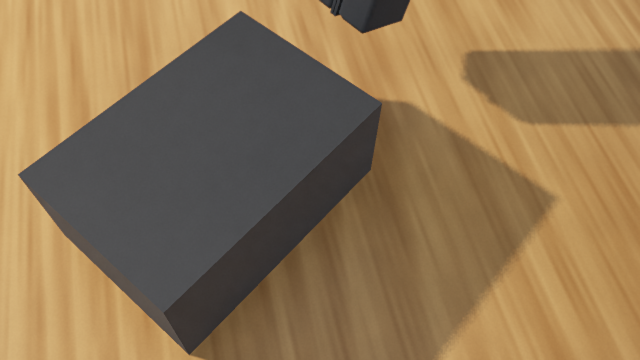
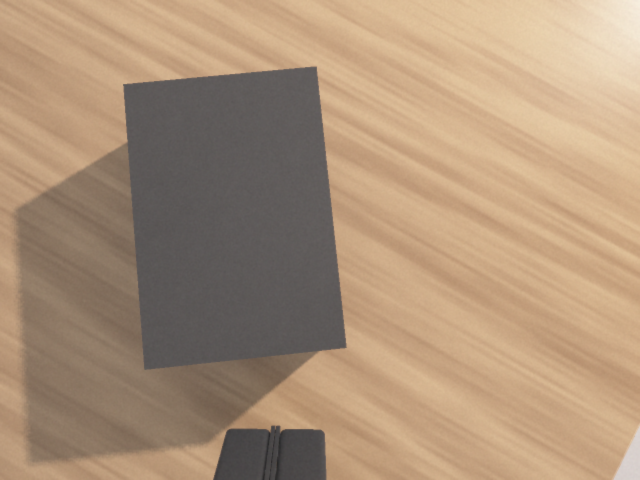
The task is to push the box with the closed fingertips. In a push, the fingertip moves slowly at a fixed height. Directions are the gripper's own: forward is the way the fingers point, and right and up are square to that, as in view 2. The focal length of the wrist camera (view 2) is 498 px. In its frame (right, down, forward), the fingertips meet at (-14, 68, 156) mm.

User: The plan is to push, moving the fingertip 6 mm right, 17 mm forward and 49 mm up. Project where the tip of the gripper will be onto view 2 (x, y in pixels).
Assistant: (297, 291)

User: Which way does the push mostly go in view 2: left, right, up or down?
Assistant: up

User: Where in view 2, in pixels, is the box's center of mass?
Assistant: (241, 221)

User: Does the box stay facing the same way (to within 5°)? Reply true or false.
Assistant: false

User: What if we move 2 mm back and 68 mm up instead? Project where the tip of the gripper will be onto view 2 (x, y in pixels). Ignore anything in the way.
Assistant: (274, 250)

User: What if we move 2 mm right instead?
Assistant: (281, 457)
